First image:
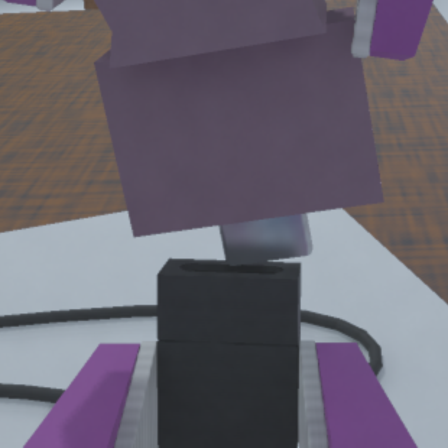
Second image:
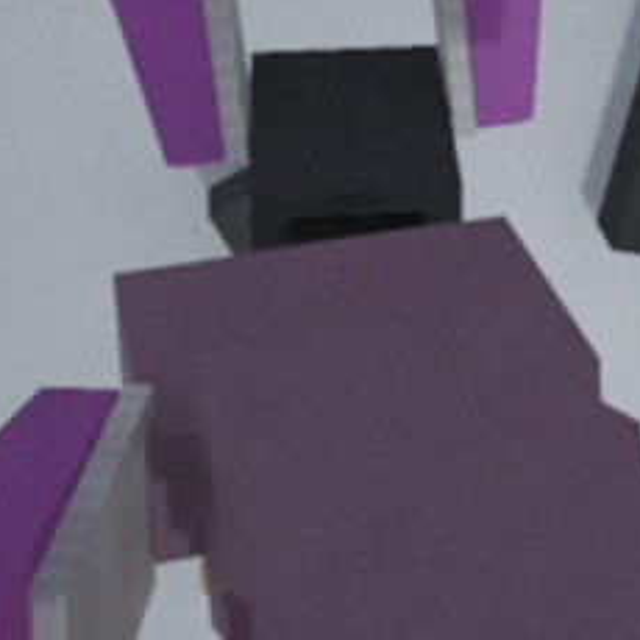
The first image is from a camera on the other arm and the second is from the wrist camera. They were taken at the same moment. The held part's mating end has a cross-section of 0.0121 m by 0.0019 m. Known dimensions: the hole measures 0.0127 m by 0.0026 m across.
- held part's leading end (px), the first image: (269, 258)
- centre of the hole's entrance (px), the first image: (231, 268)
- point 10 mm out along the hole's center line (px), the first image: (231, 194)
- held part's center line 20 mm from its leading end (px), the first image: (242, 117)
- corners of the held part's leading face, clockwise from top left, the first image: (230, 260), (310, 249), (310, 255), (228, 266)
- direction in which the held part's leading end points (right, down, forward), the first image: [0.18, 0.96, 0.22]
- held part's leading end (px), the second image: (299, 254)
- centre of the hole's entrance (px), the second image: (357, 230)
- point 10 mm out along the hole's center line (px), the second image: (364, 304)
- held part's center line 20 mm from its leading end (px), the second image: (349, 375)
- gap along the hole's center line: 1.2 mm
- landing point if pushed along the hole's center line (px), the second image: (299, 246)
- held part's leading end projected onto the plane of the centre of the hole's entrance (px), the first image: (269, 266)
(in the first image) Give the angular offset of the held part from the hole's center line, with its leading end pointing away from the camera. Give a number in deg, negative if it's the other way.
9.0
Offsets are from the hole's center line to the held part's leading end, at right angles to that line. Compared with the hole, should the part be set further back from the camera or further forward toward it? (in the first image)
Further forward
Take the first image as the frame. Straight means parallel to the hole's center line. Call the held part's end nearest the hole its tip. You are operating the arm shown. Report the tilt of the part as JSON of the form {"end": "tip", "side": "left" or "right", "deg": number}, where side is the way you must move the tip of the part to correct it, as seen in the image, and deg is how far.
{"end": "tip", "side": "left", "deg": 10.8}
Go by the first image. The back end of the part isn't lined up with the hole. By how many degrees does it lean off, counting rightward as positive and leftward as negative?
-10.8°
